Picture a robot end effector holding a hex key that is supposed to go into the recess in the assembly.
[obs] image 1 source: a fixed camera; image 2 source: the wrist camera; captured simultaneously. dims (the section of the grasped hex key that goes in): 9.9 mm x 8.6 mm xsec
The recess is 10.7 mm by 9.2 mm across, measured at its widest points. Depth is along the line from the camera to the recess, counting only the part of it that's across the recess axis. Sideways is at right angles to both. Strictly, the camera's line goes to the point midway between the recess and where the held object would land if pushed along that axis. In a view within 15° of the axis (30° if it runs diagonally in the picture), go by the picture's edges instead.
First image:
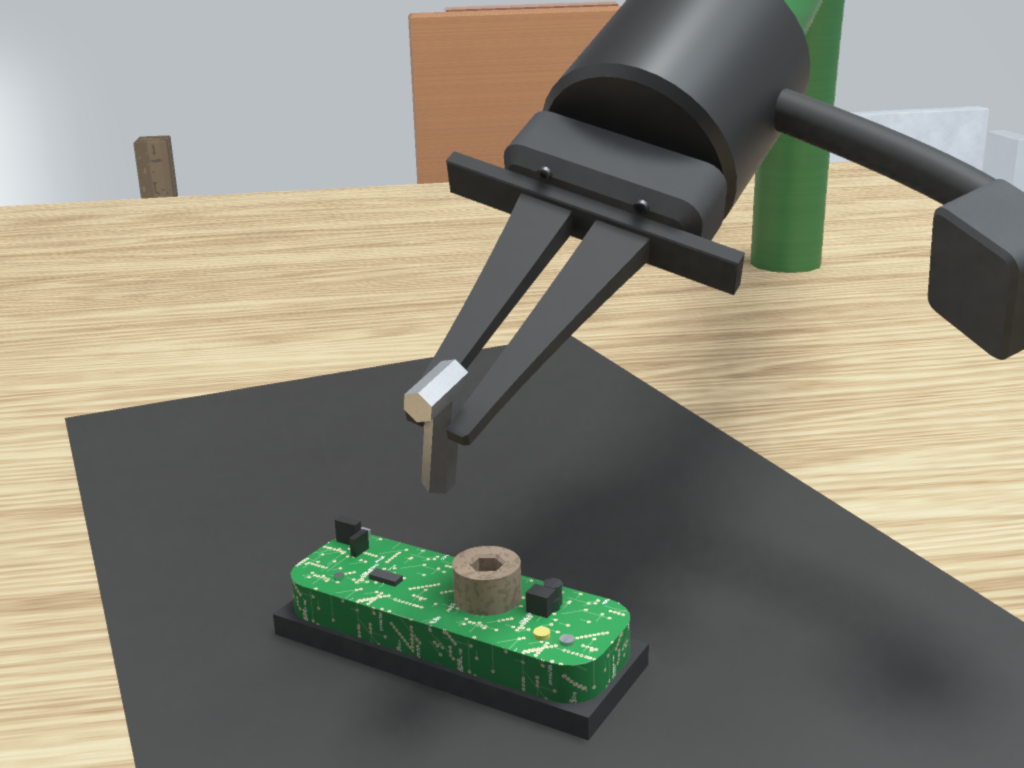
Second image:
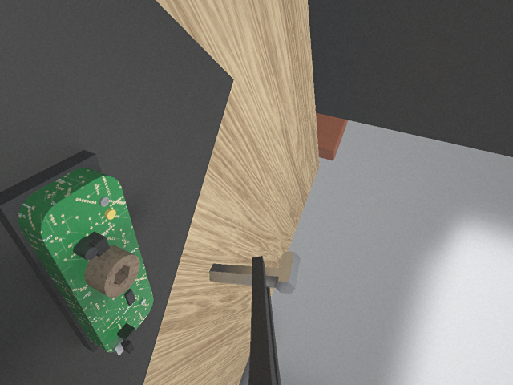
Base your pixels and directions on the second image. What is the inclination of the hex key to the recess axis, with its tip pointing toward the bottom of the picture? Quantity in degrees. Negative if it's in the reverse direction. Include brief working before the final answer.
Tip at [212, 272]
30 mm back along its center line: [269, 277]
If it were straight, that would be at [266, 297]
The difference has a component of 18.6 px toward the top of the picture
At about 2.16 px/mm, that's 18.6 / 2.16 = 8.6 mm
Its back end leans asin(8.6 / 30) = 17° that way, so its tip points toward the bottom of the picture
Final answer: +17
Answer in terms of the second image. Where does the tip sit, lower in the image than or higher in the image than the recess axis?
Higher
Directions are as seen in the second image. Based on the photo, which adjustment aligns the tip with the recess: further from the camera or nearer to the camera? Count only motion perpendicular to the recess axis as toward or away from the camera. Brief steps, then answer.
The second image: tip at [212, 272], recess at [123, 275]
The first image: tip at [438, 484], recess at [486, 562]
Let g be the gap along the axis, d the offset away from the second image's camera, and s the offset downward in the second image
s ≈ -19.3 mm
In the second image it looks 36.5 mm out along the axis: 0.83 g + 0.56 d + 0.04 s = 36.5
In the first image it looks -13.3 mm across the axis (right is positive): -1.0 d + 0.08 s = -13.3
Solving: g = 37.0 mm, d = 11.8 mm
Final answer: Nearer
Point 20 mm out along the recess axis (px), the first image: [484, 506]
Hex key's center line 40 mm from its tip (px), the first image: [444, 377]
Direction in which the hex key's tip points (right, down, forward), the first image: [-0.09, 0.79, 0.61]
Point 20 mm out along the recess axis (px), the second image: [155, 292]
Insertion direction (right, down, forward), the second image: [-0.90, -0.30, 0.31]
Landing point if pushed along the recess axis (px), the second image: [155, 246]
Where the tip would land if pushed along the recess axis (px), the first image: [443, 594]
